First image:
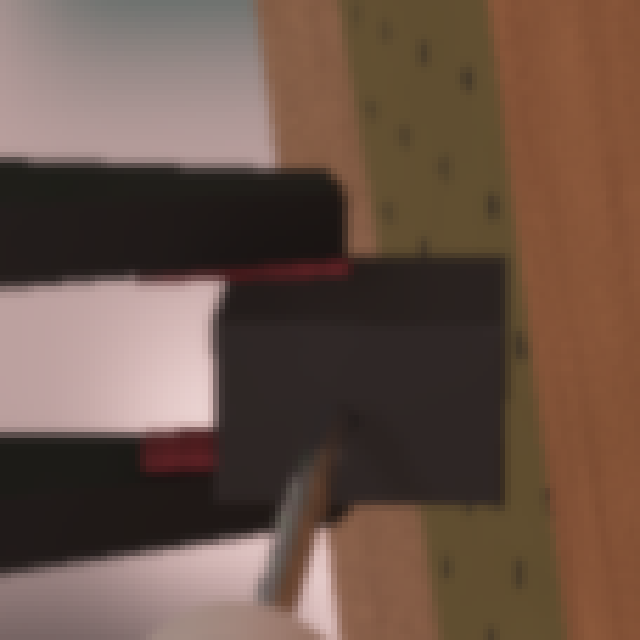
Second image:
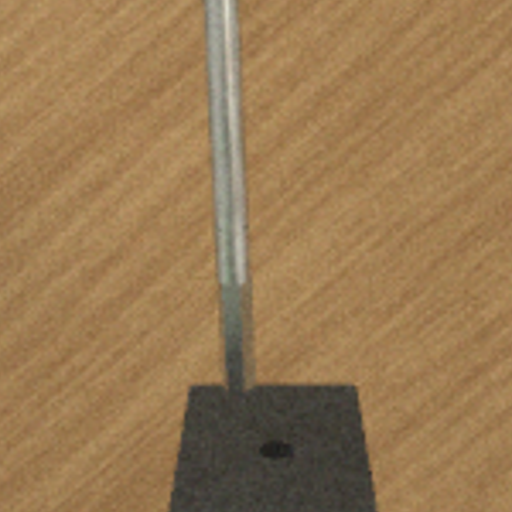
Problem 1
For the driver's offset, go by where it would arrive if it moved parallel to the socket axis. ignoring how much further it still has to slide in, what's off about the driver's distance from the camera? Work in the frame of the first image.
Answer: it's too close
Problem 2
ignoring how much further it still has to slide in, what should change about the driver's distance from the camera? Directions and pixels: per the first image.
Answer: make it farther
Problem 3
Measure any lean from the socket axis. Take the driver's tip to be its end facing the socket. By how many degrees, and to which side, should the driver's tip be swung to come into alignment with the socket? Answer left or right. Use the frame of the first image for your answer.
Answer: 3 degrees, left
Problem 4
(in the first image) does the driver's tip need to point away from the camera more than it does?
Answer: no
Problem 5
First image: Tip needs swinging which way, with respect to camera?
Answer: Toward the camera.
